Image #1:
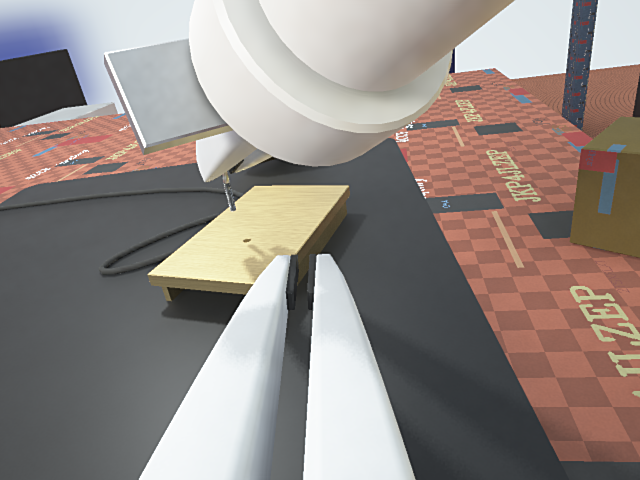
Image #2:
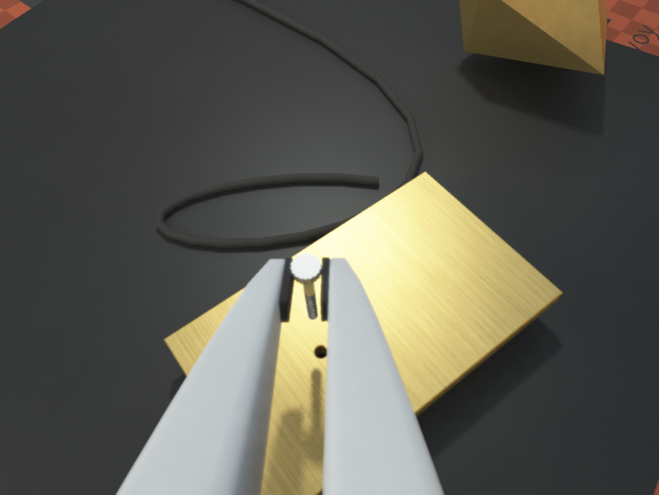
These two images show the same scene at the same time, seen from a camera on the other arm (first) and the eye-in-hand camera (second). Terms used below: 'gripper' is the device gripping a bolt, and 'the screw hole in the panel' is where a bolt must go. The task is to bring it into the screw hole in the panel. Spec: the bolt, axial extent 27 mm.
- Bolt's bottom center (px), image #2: [312, 315]

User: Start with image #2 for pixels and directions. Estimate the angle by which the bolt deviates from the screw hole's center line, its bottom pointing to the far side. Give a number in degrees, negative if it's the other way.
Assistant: 0
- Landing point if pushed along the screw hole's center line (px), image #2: [315, 337]
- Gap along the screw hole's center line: 15.0 mm
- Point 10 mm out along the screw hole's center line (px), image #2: [319, 338]
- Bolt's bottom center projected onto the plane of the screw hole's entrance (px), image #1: [240, 238]

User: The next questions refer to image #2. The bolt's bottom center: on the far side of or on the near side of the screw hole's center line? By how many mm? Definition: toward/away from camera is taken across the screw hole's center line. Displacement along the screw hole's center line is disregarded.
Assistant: 4.8 mm to the far side

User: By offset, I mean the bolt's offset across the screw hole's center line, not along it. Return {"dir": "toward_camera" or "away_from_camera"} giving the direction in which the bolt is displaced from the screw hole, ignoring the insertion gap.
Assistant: {"dir": "away_from_camera"}

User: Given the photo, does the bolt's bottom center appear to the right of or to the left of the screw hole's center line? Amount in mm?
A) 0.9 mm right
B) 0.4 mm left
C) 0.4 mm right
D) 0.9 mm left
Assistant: D
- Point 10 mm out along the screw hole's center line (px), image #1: [242, 221]
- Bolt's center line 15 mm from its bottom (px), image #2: [309, 289]
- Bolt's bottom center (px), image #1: [233, 210]
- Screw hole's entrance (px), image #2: [320, 351]
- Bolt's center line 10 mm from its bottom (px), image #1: [228, 190]
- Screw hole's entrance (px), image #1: [247, 240]

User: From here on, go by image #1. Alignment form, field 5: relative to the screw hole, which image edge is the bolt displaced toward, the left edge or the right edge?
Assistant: Left edge

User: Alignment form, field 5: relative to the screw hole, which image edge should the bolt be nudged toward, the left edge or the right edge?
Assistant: Right edge
